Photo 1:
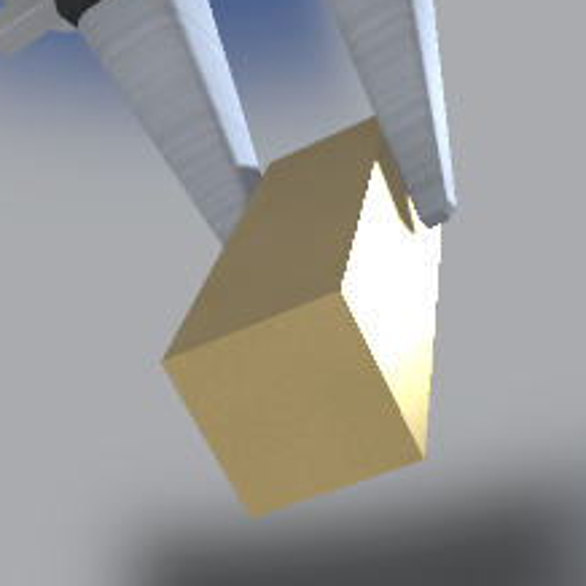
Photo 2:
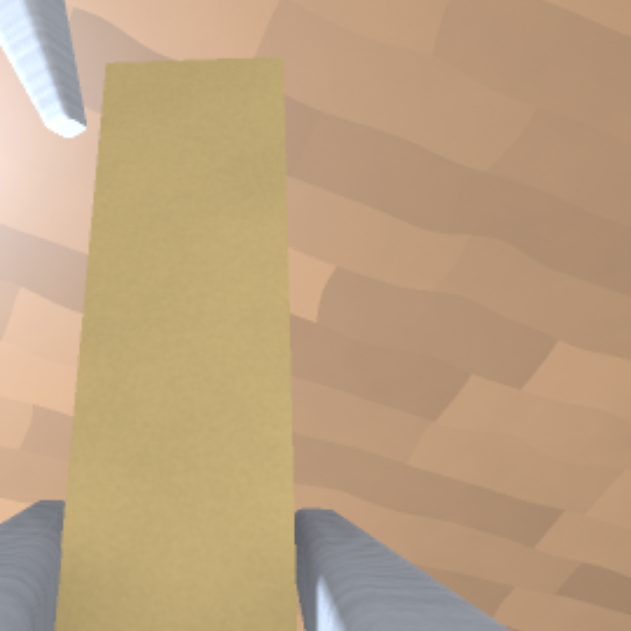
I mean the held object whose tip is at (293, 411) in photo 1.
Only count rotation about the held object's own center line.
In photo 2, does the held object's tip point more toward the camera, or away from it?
away

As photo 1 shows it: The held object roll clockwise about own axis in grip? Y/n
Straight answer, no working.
yes

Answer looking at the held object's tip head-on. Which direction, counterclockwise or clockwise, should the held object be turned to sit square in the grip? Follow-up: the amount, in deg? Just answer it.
counterclockwise, 5°

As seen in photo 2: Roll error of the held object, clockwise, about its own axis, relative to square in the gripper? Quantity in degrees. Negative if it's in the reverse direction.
-5

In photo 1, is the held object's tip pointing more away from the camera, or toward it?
toward
